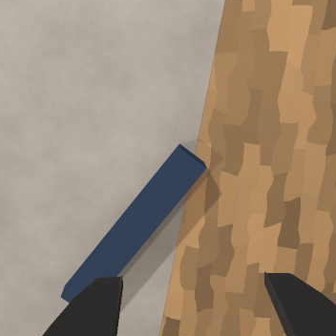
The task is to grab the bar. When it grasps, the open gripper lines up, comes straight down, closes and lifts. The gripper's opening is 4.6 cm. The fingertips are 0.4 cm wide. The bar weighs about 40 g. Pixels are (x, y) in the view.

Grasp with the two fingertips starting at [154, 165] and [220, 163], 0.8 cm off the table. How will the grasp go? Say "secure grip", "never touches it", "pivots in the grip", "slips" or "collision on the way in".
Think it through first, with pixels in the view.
Way in: clear.
The fingers overlap it by 0.6 cm from their tips.
They meet a corner or a slope.
That's too steep for friction to hold.
Answer: slips
